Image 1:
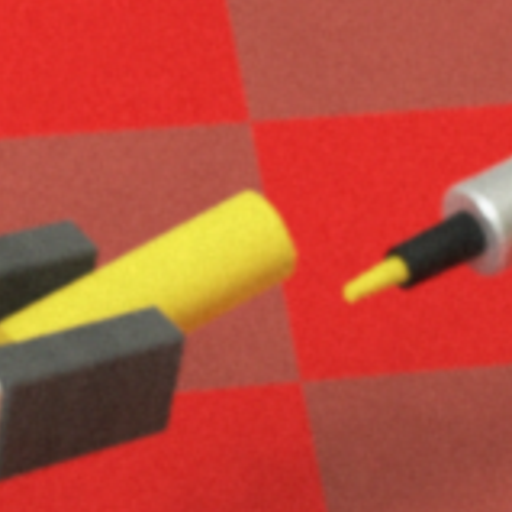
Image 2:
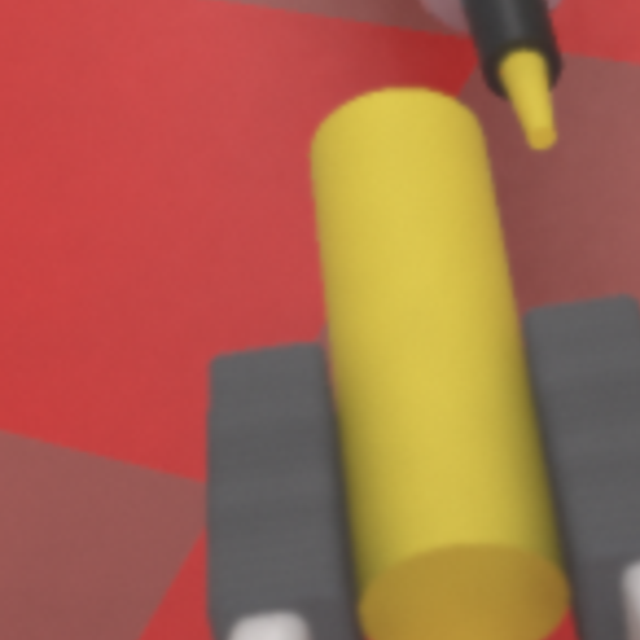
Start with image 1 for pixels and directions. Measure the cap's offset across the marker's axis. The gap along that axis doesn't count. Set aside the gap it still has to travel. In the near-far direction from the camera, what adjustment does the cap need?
Move it nearer the camera.
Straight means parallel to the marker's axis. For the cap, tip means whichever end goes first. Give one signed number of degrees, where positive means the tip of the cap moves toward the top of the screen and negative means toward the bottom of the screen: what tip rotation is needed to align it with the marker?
-3
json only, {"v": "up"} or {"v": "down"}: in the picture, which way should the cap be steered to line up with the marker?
{"v": "down"}
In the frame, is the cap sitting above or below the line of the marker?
Above
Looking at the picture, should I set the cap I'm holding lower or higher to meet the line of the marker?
lower
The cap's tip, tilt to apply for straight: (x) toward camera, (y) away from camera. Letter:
y
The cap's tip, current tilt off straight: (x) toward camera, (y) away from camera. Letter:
x
